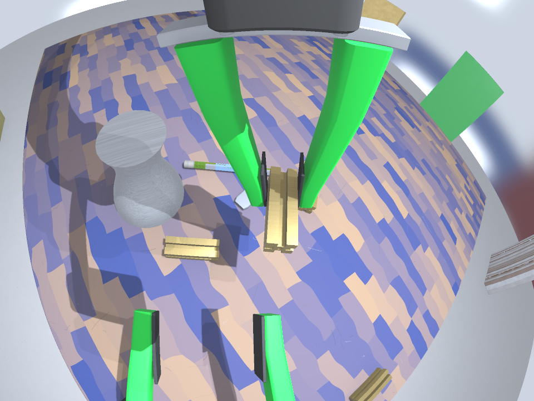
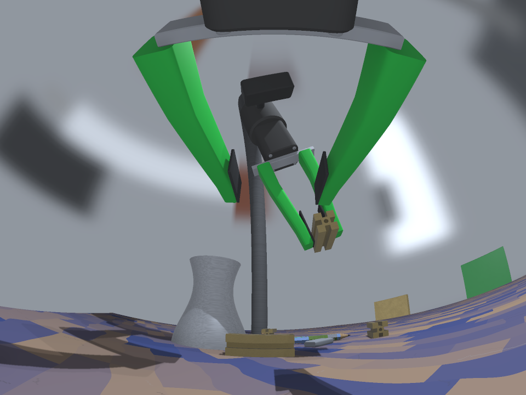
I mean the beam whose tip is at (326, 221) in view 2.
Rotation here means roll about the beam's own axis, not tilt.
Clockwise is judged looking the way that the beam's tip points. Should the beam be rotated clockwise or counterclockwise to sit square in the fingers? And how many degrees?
10° clockwise
